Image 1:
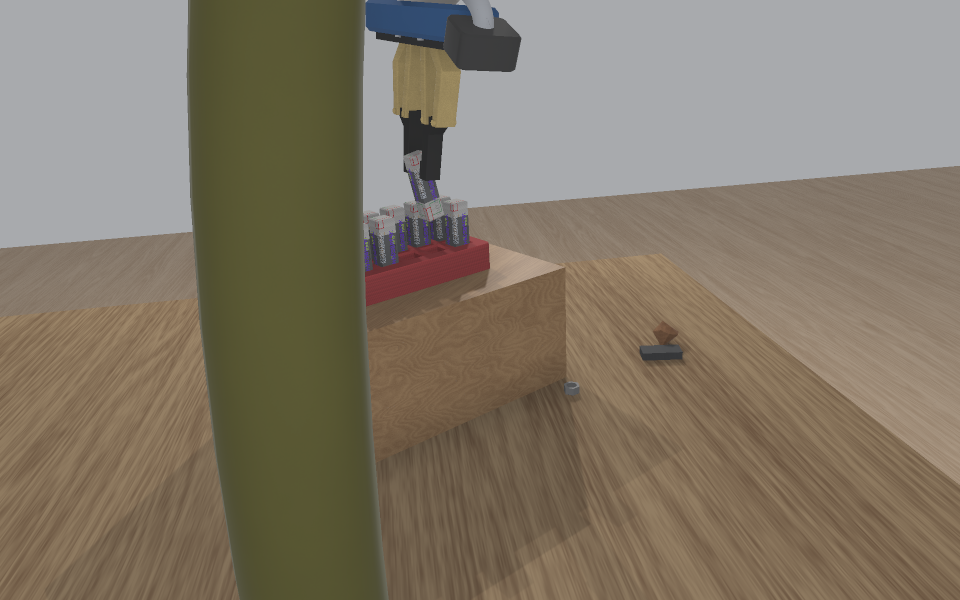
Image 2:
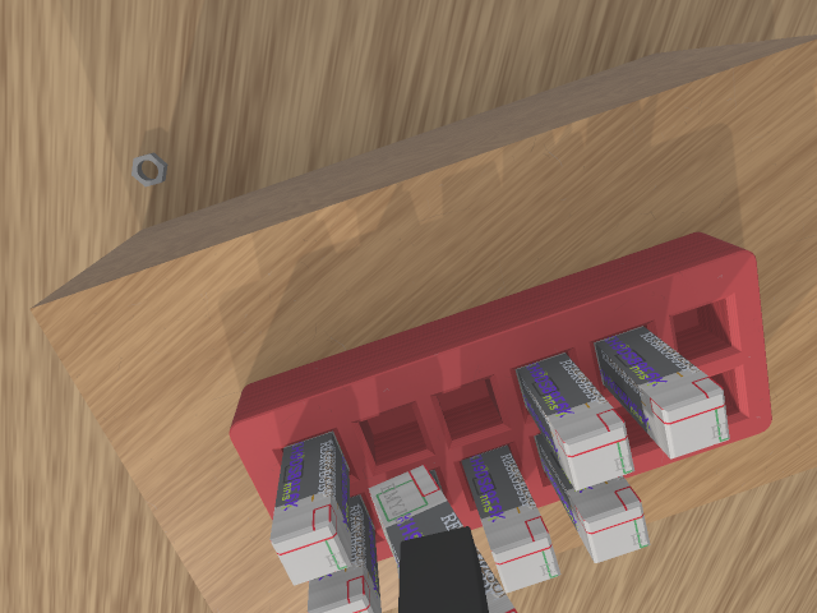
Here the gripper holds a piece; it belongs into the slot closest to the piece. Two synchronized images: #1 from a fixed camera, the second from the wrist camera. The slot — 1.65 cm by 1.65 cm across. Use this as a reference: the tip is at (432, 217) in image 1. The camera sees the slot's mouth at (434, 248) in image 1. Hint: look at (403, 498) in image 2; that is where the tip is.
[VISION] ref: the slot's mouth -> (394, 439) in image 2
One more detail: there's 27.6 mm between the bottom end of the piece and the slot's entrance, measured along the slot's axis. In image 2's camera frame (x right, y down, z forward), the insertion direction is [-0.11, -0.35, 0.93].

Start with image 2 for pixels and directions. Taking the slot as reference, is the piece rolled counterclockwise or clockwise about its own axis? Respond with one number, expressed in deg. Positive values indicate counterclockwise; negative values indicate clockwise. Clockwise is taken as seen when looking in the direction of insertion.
-3.0
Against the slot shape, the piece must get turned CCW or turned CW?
CCW
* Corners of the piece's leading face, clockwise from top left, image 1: (421, 219), (434, 213), (443, 215), (430, 221)
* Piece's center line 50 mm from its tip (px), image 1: (417, 161)
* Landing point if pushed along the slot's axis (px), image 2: (394, 439)
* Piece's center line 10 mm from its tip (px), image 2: (415, 521)
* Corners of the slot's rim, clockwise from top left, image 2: (358, 425), (411, 407), (428, 452), (376, 469)
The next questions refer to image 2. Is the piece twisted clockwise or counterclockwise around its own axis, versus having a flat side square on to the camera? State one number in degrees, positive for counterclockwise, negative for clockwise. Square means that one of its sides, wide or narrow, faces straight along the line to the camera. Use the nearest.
-7.4
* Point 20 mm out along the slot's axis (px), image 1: (433, 226)
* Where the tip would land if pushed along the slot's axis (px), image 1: (434, 248)
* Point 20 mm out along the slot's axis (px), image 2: (400, 480)
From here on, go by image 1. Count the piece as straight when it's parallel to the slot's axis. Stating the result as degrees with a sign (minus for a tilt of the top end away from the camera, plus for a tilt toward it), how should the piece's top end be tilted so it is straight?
-6.0°
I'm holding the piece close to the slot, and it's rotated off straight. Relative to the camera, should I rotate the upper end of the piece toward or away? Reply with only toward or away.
away
